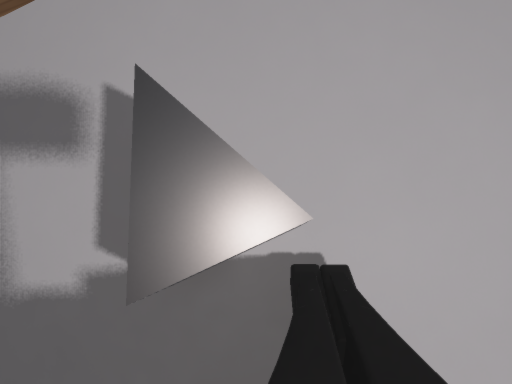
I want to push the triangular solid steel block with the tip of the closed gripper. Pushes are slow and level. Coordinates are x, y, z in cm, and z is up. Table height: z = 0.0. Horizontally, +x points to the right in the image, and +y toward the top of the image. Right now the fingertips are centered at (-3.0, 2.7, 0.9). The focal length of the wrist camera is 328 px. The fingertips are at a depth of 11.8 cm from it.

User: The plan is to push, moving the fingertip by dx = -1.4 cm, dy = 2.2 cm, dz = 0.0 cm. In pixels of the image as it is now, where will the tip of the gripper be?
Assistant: (278, 214)

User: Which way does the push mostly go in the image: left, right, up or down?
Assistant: up

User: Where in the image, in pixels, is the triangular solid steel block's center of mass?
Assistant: (205, 201)

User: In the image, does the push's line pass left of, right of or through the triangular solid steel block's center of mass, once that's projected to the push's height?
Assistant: Right of it

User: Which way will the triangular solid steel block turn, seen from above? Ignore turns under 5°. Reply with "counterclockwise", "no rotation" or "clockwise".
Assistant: counterclockwise
